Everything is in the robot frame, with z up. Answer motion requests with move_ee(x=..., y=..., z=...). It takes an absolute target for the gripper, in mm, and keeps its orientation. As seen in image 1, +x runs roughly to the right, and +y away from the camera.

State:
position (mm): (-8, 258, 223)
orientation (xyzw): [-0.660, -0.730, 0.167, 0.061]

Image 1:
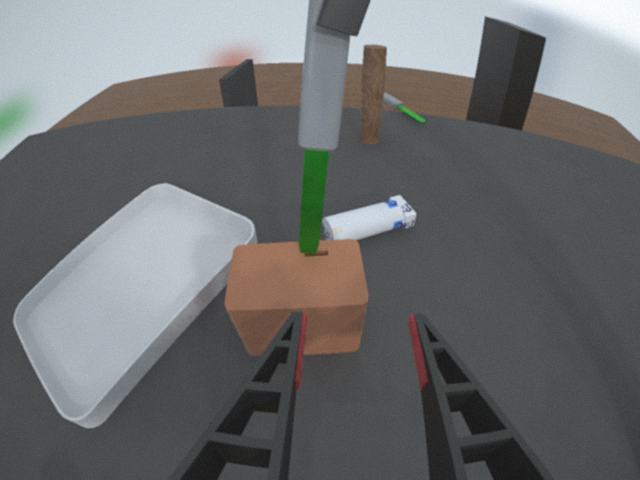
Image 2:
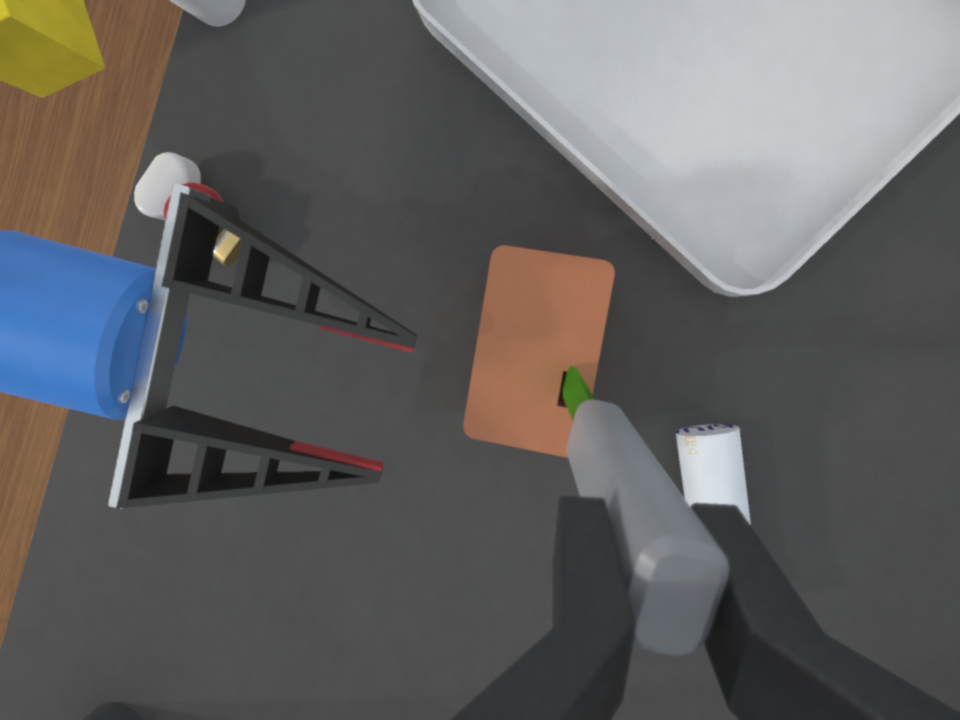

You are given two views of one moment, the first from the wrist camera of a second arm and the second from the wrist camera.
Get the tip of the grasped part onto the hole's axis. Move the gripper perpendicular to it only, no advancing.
move_ee(x=-3, y=258, z=223)
